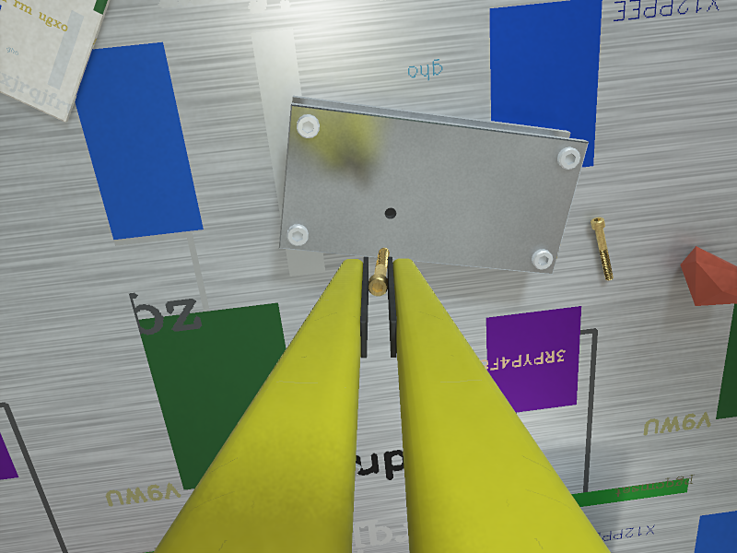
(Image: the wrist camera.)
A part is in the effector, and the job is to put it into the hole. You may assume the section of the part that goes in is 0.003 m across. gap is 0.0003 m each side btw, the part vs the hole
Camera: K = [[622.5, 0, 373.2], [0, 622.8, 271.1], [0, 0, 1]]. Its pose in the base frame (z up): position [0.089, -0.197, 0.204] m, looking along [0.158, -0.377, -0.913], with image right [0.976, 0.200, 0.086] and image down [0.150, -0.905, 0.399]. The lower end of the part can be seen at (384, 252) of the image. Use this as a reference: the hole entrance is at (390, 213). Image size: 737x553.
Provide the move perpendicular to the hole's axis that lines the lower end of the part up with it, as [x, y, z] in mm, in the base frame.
[5.3, 1.2, 0.0]

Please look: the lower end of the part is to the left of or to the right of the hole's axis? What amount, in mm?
left, 5.2 mm

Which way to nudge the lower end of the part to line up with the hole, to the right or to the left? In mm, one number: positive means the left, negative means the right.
-5.2

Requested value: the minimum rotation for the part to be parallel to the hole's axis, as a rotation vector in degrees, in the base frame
[1, 10, 0]

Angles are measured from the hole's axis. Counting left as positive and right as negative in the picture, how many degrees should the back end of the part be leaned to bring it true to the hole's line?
-8°

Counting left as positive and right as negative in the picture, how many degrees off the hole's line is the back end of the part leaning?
8°

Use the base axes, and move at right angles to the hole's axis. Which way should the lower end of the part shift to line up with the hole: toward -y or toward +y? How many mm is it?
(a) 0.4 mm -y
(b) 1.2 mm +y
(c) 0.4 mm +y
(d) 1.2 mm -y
b

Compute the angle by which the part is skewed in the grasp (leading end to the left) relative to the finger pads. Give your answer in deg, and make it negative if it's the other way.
-4

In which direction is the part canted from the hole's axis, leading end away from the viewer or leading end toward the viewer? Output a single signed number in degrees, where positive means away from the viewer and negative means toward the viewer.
5

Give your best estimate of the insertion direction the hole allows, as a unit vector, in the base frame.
[0.00, 0.00, -1.00]

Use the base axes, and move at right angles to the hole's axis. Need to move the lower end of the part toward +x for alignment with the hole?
yes
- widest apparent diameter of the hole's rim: 12 px
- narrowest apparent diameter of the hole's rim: 11 px
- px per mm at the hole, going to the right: 3.2
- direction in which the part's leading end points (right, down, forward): [0.08, -0.35, 0.93]

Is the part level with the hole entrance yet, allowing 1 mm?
no
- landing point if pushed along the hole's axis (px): (373, 214)
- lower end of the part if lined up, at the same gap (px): (404, 251)
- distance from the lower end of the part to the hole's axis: 5.4 mm
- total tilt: 10°
